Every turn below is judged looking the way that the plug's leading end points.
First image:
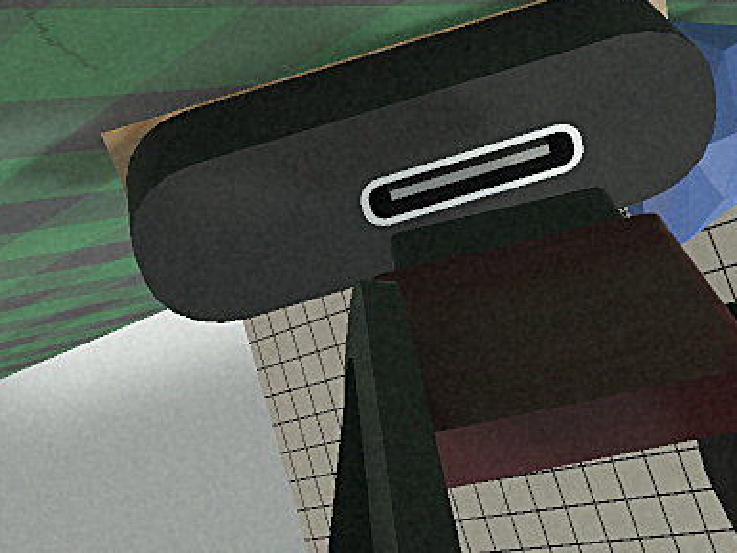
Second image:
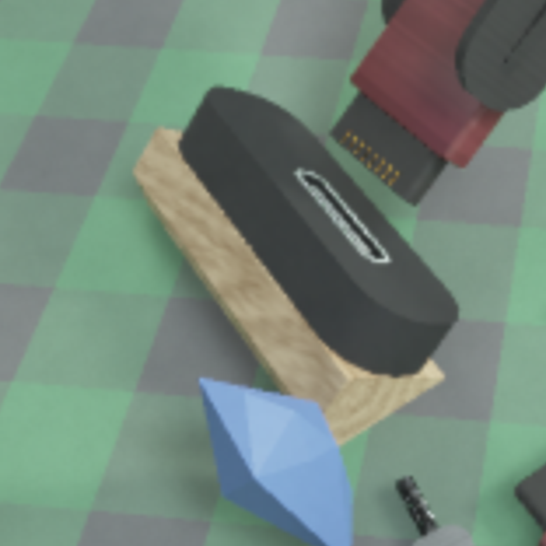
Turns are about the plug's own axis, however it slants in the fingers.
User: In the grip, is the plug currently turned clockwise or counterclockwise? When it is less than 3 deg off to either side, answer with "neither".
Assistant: Counterclockwise
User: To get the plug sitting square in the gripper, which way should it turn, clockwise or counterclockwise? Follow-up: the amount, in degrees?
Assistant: Clockwise, 18.4 deg
